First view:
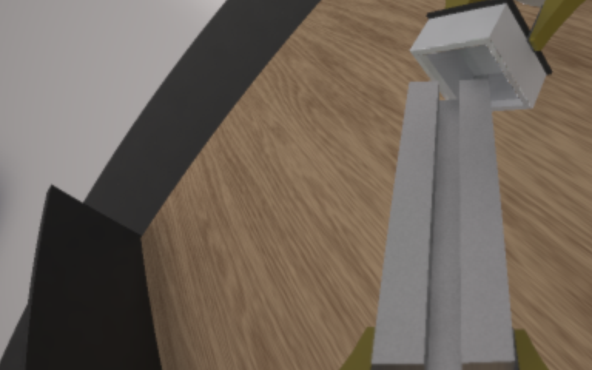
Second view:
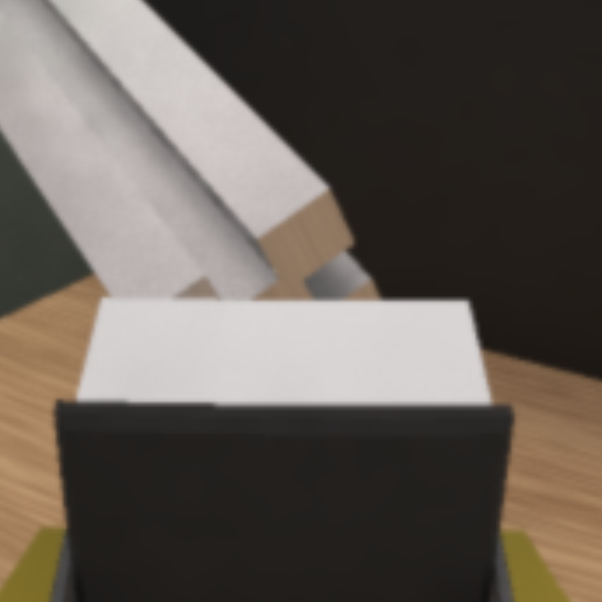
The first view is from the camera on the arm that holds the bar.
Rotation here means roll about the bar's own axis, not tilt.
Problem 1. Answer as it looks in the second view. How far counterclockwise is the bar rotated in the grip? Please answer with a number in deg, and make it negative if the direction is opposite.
-4
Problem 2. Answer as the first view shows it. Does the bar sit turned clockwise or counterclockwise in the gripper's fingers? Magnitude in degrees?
Counterclockwise, 4 degrees
